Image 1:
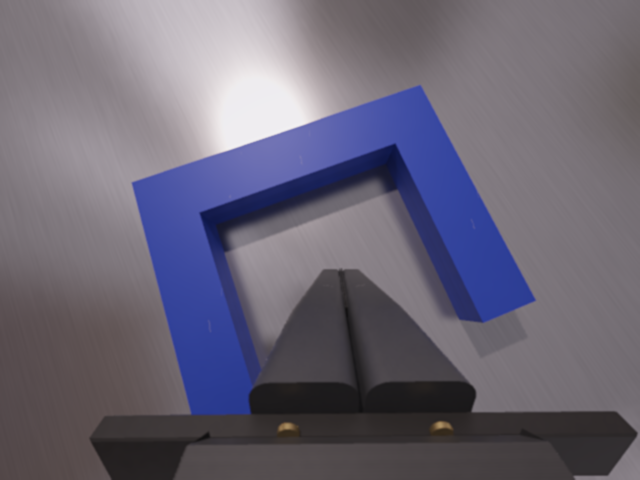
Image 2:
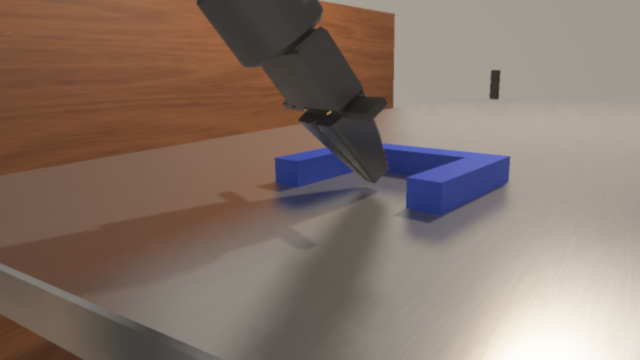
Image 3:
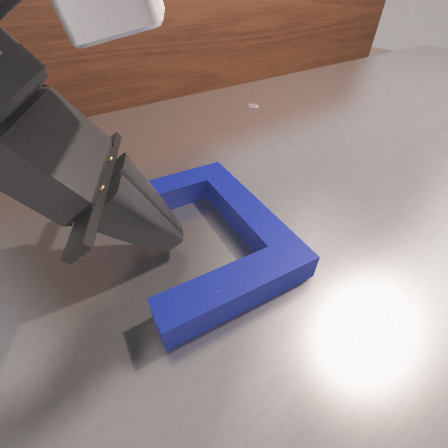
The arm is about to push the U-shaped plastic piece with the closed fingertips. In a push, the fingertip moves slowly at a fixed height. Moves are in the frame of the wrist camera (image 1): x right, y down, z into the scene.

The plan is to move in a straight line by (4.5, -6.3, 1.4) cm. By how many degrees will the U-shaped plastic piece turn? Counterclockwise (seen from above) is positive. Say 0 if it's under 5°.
11

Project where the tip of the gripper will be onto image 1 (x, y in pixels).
(423, 158)

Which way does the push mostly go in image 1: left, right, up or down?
up
